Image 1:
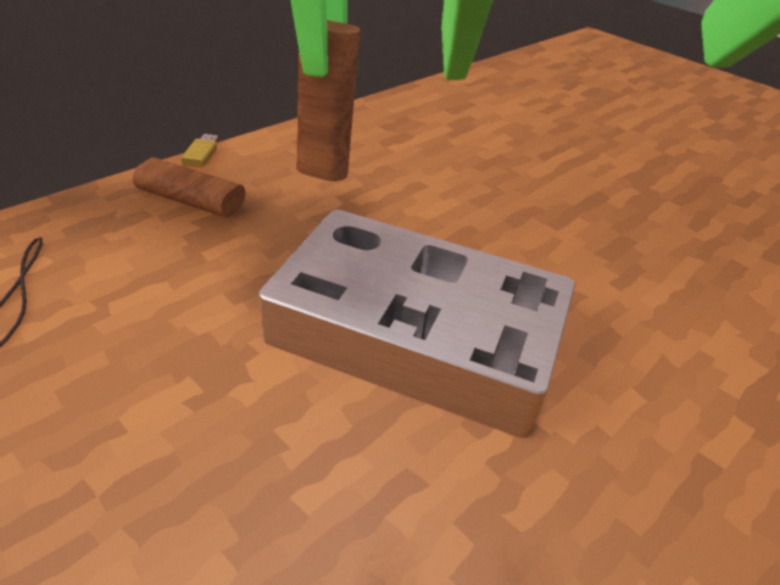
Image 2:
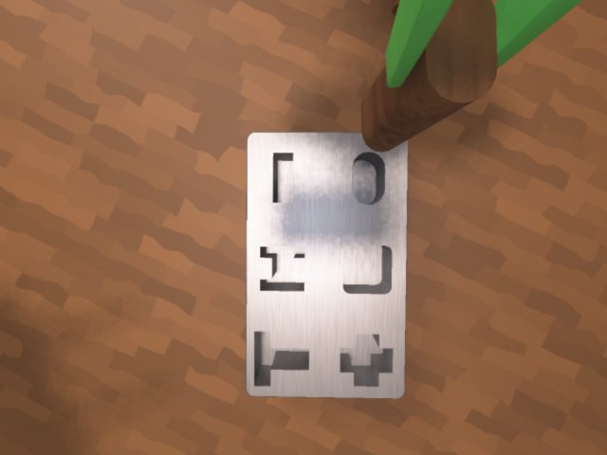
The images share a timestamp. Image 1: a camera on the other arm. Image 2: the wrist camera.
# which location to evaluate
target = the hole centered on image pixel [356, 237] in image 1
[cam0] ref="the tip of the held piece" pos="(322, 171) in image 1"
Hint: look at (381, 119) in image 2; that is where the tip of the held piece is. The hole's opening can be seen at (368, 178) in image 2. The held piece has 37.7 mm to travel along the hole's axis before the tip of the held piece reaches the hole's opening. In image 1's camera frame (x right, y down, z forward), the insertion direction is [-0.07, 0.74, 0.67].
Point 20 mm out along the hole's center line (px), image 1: (358, 208)
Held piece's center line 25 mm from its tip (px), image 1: (324, 127)
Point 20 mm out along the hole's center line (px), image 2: (374, 173)
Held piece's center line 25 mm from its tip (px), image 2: (398, 103)
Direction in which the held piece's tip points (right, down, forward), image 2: [-0.06, -0.04, 1.00]
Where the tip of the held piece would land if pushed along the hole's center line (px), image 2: (368, 138)
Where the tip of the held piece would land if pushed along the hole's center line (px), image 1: (322, 227)

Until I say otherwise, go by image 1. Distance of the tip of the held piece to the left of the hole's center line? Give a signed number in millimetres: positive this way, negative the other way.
20.2

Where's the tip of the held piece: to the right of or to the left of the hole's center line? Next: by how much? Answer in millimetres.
Left, 20.2 mm

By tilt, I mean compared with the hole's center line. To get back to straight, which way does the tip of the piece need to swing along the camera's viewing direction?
Away from the camera

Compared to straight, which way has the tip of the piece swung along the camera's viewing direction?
Toward the camera

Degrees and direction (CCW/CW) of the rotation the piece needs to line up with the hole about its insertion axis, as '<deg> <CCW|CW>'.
3.0 CW

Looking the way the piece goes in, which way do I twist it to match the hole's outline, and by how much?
Clockwise, 3.0°

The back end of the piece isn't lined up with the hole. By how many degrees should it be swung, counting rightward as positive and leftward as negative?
-2.8°

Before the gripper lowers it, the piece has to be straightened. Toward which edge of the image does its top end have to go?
Left

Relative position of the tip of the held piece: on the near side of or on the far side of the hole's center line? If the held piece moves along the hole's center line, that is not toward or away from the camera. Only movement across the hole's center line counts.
Far side
